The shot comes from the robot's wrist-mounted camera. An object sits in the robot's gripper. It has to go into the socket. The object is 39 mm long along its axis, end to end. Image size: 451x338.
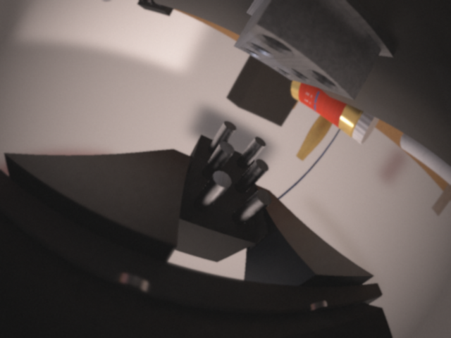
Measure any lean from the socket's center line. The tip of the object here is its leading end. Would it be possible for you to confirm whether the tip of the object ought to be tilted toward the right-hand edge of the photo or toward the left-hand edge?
It ought to be tilted toward the left-hand edge.
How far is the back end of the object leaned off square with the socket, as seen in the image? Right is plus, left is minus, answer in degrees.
-5°
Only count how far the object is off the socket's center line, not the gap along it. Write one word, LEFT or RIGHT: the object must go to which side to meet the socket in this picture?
LEFT
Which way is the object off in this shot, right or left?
It's off to the right.
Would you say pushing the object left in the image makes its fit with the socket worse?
No
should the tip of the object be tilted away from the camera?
yes
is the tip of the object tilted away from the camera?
no
